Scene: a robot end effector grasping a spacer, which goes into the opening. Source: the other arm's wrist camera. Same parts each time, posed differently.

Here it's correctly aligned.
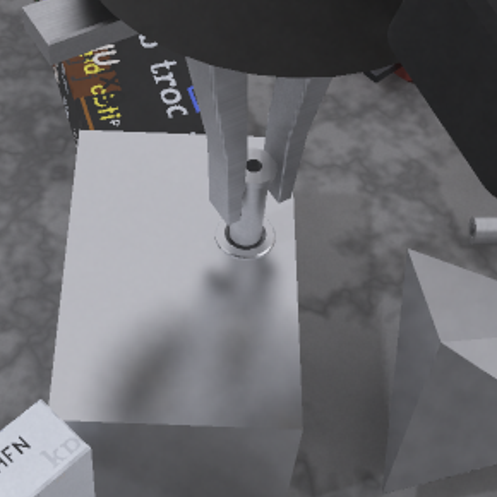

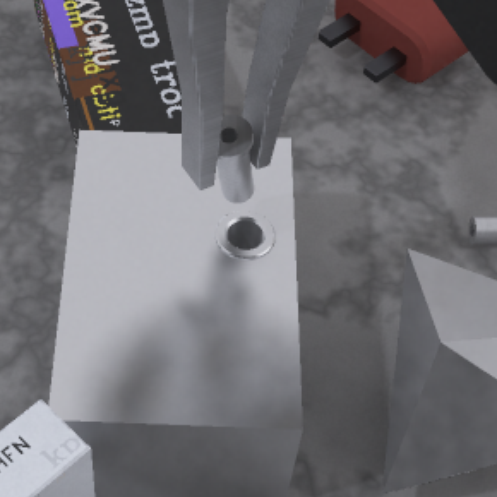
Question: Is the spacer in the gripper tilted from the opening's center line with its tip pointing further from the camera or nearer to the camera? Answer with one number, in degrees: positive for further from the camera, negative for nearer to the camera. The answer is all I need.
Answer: 13

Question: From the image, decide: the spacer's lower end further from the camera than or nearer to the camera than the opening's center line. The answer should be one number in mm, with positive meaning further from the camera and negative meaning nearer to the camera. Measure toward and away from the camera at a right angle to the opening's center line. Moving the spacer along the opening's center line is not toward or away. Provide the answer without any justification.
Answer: 4

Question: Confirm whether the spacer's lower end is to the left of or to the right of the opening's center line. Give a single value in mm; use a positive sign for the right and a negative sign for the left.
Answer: -3

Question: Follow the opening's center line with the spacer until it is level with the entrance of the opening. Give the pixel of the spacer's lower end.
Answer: (234, 220)

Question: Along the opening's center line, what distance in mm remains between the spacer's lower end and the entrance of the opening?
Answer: 14 mm

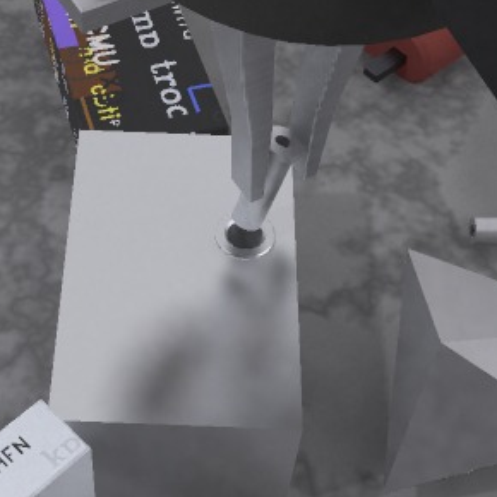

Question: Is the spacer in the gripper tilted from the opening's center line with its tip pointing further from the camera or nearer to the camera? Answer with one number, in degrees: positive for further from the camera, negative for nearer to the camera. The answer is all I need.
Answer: -10

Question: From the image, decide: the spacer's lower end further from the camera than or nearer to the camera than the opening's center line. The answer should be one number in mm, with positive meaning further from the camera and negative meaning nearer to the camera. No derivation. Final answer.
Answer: 0

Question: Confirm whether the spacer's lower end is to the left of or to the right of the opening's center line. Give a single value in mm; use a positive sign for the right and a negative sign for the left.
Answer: 0

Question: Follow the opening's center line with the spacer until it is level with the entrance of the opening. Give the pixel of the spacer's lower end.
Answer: (245, 232)

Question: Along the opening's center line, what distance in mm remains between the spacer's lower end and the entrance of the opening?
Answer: 6 mm

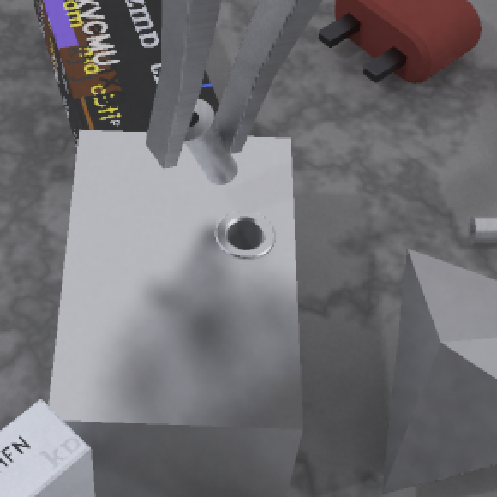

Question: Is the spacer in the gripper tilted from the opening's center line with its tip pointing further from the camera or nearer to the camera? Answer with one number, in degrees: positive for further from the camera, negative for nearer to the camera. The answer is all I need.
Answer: 14

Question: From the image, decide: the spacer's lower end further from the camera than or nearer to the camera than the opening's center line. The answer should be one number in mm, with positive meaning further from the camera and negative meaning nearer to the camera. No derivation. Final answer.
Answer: 10

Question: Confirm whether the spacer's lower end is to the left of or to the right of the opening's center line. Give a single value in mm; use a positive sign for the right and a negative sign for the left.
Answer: -8

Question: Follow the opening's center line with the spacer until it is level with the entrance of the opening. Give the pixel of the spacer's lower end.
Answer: (219, 201)

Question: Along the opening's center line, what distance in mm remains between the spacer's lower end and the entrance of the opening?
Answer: 13 mm

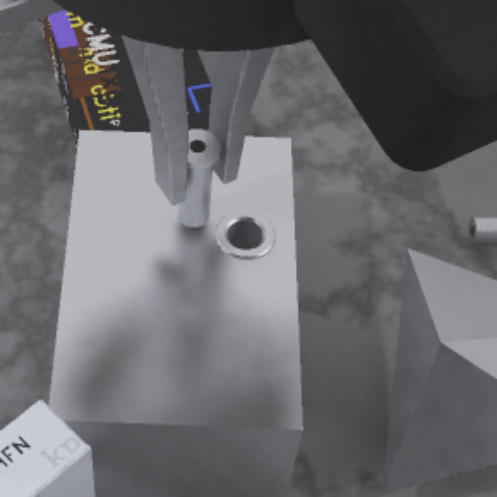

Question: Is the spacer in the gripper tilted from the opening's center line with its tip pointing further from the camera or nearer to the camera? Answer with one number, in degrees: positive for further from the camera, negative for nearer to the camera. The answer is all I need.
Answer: 0

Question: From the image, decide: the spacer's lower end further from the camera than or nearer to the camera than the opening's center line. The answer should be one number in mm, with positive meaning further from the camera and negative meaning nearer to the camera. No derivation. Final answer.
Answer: 3

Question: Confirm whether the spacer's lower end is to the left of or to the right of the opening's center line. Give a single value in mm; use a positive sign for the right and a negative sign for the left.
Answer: -14

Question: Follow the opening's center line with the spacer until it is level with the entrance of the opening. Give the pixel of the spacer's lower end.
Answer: (193, 218)

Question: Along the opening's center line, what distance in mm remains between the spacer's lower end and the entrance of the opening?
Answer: 2 mm

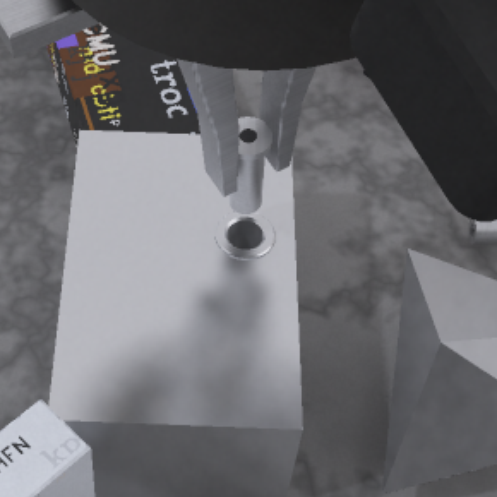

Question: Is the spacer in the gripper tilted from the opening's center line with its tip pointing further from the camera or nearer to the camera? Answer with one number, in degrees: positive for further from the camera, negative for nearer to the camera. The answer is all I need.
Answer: 5

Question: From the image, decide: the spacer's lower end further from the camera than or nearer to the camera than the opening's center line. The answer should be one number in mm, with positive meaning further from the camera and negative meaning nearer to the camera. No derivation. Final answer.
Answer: 2

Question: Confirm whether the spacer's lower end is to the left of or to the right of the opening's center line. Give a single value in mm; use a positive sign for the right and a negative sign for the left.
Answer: -1

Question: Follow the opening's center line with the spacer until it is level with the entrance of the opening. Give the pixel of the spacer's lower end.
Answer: (242, 228)

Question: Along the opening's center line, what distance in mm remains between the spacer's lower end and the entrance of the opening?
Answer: 12 mm

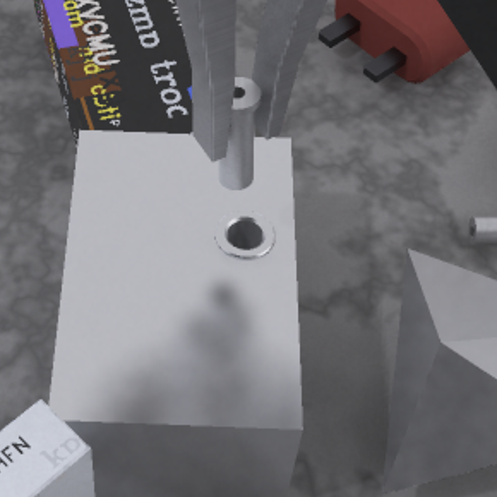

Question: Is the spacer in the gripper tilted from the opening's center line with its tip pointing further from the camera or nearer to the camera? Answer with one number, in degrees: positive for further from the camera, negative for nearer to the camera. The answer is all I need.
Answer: -5

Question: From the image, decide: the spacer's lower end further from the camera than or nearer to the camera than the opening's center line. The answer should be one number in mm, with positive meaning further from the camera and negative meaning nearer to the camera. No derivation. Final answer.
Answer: -2

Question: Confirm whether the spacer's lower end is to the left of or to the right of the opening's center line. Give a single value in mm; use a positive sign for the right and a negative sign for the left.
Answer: -4

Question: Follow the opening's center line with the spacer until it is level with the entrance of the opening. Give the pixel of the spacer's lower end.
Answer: (229, 238)

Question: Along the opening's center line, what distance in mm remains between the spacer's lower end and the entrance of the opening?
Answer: 25 mm

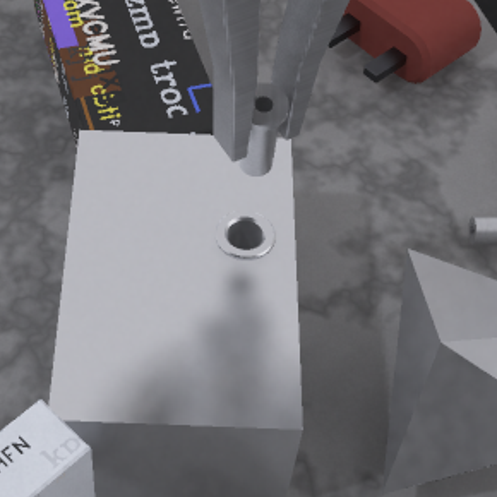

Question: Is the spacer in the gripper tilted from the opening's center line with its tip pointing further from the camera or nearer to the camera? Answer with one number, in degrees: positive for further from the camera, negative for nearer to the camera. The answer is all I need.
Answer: 12

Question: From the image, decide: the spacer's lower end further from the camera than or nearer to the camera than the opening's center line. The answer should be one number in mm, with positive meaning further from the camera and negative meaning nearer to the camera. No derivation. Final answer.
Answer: 3

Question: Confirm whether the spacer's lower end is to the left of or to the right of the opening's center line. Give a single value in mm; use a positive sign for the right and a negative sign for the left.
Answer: 0

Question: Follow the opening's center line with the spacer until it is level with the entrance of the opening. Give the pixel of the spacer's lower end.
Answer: (248, 223)

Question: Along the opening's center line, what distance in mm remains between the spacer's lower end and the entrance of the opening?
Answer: 25 mm
